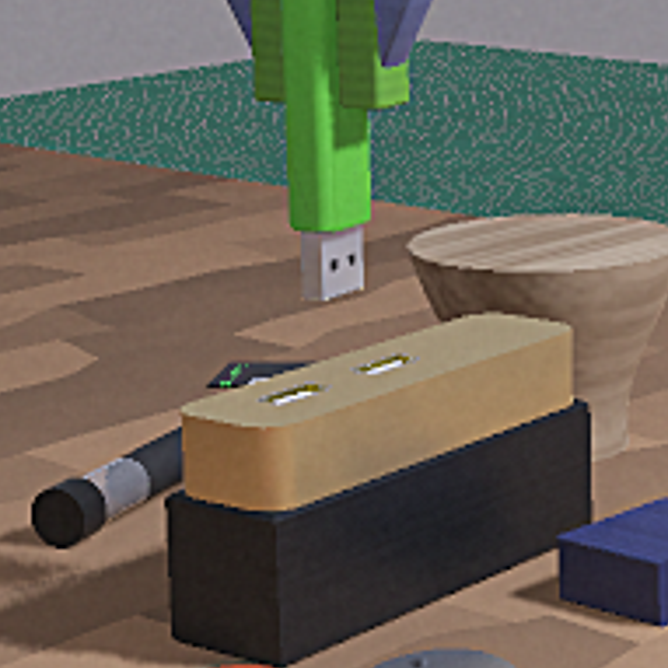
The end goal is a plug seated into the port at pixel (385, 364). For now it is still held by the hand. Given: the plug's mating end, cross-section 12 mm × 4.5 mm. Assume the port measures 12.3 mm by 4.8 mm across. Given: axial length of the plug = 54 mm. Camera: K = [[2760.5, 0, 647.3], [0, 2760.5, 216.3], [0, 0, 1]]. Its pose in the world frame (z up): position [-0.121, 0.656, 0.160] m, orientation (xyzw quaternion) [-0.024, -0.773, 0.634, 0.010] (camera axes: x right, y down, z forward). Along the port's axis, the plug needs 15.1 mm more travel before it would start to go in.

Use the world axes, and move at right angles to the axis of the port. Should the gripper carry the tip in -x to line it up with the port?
yes
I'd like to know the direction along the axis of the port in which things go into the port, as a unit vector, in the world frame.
[0.00, 0.00, -1.00]
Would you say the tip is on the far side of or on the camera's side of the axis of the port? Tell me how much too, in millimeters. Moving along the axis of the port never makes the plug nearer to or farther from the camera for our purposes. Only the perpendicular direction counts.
Hard to tell from this view: probably between 17.0 mm to the camera's side and 6.0 mm to the camera's side. I'd look again from closer, or from another side.
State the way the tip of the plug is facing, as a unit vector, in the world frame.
[0.00, 0.00, -1.00]
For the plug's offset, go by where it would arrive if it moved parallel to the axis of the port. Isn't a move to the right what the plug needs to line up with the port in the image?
Yes
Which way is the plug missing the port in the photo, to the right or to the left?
It's missing it to the left.
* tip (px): x=333, y=293
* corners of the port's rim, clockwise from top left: x=351, y=370, x=397, y=355, x=418, y=358, x=372, y=373
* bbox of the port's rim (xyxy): [351, 355, 418, 373]
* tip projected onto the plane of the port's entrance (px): x=336, y=379
